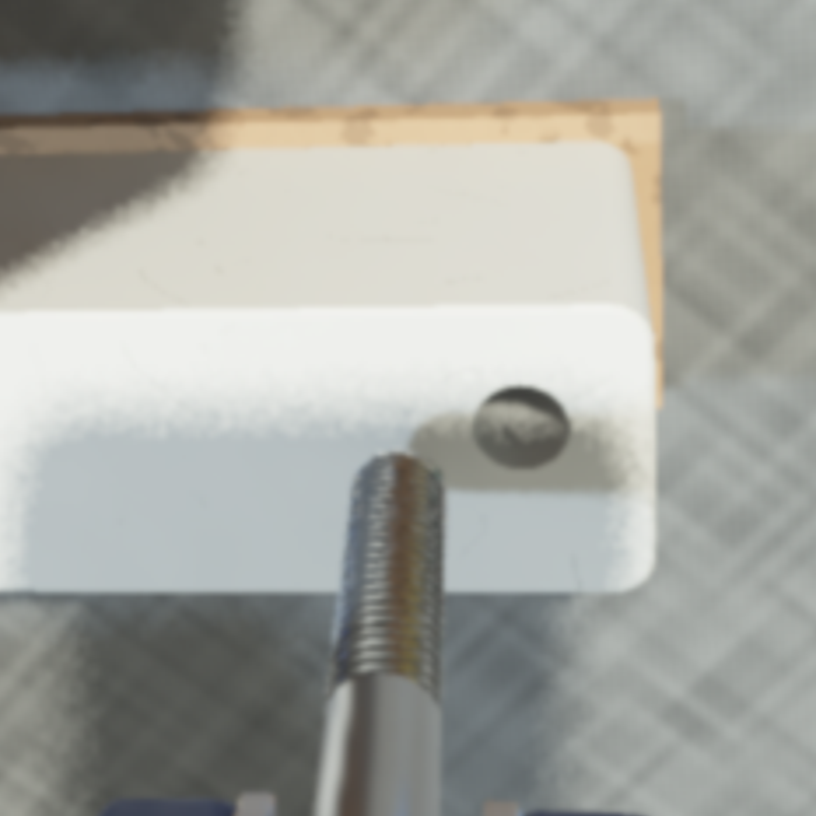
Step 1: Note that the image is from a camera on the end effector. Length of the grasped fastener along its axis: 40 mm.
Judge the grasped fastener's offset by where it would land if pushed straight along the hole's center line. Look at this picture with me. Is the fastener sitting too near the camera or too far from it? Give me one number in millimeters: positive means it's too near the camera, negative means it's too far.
-2.4 mm

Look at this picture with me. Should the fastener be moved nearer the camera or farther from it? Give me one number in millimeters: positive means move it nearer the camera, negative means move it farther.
+2.4 mm

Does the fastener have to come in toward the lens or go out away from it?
in

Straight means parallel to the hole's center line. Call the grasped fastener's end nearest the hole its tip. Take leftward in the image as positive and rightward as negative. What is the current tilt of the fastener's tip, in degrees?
2°

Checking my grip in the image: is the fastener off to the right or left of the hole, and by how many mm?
Left, 7.3 mm
